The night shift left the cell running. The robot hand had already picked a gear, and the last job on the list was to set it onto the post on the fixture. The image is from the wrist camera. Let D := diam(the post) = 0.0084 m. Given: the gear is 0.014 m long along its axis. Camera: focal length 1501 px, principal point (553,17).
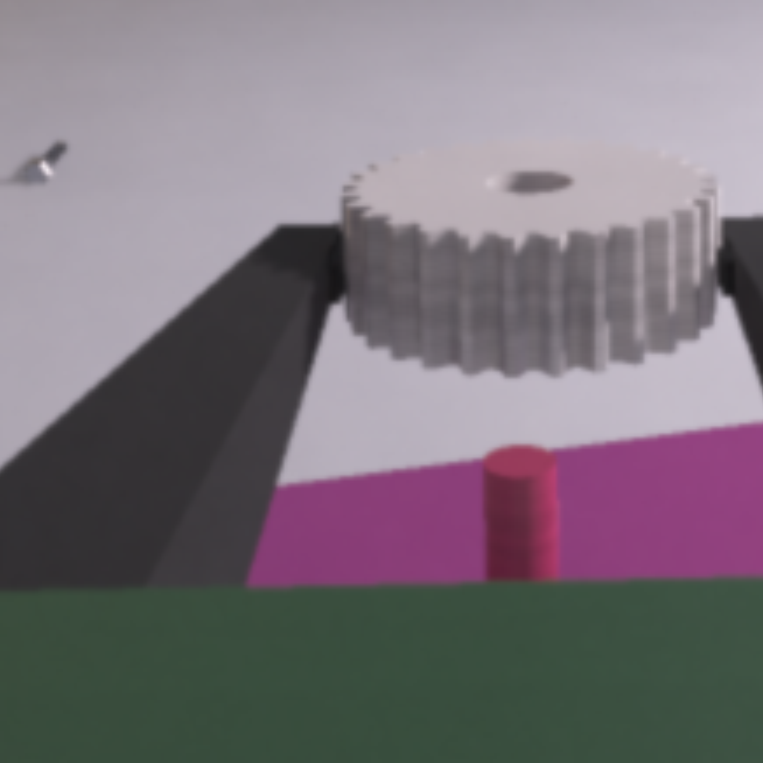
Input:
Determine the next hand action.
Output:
Shift the gear 2 mm to the left and 5 mm away from the viewer. Then push it straight on.

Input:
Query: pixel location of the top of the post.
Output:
(519,460)

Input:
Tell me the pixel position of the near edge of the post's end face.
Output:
(519,477)

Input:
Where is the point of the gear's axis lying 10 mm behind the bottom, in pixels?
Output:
(530,215)

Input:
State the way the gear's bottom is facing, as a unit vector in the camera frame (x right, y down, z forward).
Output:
[0.01, 0.99, 0.16]

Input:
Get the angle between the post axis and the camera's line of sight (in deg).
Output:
64.8°

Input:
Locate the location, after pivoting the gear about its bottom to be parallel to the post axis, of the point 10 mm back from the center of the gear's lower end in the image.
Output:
(530,215)

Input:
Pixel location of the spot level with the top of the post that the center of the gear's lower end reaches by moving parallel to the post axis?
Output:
(534,479)

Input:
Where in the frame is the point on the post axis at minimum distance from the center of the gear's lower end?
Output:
(516,291)

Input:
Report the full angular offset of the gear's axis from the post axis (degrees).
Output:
0.2°
